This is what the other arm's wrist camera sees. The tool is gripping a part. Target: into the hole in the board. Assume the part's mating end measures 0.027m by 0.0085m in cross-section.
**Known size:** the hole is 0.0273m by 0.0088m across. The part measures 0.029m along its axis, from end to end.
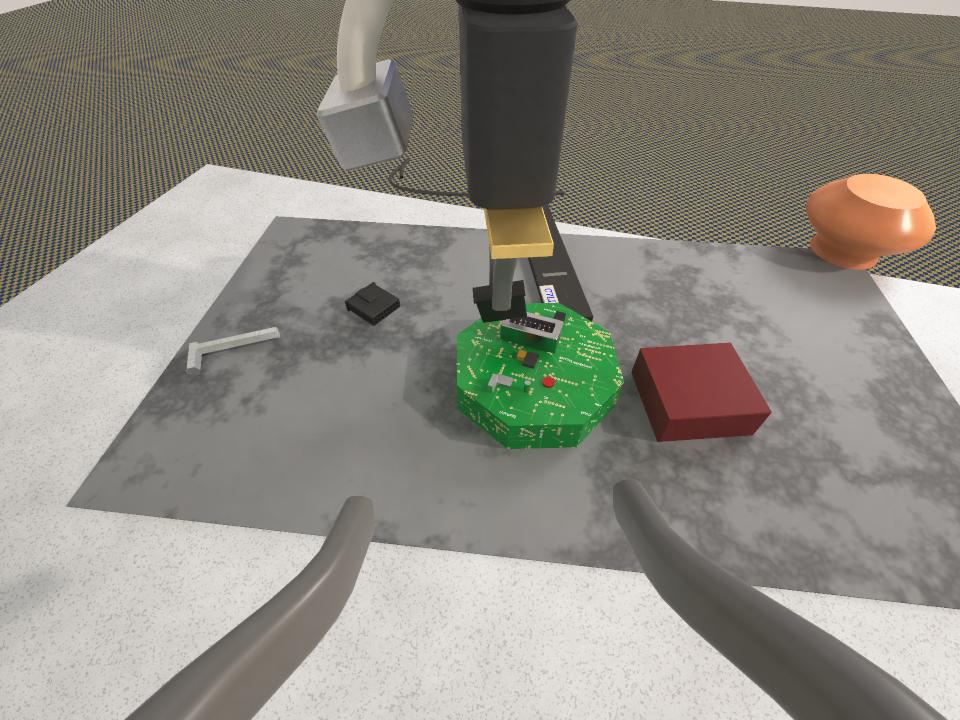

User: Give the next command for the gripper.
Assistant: Tilt the part's back end 6.7° to the right and 21.2° away from the viewer, pivoting on its lower end. Roll it 24.1° clockwise, as seen from its back end. Move the part 0.0174 m to the right. Then push it straight in.
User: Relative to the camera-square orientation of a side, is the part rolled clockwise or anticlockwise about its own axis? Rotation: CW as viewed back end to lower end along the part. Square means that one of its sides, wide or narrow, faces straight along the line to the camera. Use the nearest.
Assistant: Clockwise
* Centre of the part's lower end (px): [504, 313]
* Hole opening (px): [532, 322]
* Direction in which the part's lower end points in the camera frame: [0.16, 0.35, 0.92]
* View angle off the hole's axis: 45.8°
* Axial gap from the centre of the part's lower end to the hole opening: 0.0054 m
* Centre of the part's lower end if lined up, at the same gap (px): [533, 316]
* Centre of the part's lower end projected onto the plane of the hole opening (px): [503, 320]
